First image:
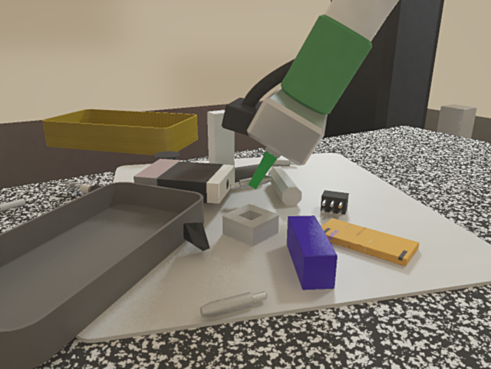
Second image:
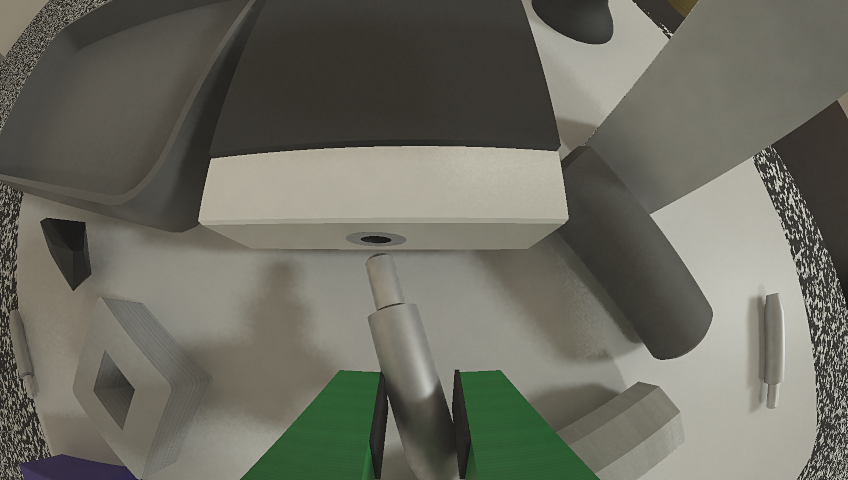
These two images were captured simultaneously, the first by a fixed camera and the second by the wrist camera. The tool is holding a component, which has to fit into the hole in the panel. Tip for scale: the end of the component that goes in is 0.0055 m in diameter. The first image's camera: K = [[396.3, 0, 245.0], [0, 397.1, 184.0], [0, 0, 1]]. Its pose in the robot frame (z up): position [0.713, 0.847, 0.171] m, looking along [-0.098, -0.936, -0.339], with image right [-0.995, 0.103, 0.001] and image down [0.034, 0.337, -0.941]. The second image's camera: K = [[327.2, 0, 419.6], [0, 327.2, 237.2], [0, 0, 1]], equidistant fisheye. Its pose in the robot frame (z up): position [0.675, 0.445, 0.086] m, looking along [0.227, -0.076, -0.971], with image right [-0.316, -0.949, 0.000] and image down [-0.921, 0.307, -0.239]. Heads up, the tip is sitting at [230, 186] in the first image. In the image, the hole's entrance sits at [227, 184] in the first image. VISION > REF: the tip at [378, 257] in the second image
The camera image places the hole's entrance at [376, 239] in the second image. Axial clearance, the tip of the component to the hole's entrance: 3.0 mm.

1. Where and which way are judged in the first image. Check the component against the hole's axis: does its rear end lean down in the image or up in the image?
up
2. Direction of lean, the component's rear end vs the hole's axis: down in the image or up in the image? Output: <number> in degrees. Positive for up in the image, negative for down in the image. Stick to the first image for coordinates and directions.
15.9
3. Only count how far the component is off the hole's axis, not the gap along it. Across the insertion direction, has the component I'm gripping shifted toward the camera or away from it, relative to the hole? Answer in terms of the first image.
It has shifted away from the camera.
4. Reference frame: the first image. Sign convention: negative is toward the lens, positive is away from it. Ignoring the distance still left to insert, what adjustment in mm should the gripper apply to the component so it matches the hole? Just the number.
-1.0
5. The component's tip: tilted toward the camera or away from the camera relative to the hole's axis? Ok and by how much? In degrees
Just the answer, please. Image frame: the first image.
toward, 11.5 degrees
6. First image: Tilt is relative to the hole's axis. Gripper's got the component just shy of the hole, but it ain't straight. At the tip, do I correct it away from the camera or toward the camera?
Away
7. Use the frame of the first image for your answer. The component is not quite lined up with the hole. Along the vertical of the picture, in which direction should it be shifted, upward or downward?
Upward
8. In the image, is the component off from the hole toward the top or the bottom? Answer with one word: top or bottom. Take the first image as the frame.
bottom
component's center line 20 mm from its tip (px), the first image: [248, 182]
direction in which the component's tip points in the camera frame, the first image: [-0.98, 0.20, 0.00]
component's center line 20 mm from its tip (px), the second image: [406, 360]
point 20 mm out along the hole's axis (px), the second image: [374, 349]
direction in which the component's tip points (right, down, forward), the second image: [-0.28, -0.87, 0.41]
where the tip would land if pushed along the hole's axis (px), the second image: [378, 242]
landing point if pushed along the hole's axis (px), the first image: [227, 186]
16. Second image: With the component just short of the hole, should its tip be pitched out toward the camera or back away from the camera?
Out toward the camera
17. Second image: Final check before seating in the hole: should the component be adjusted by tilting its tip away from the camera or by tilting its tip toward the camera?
It should be adjusted by tilting its tip 13.3° toward the camera.
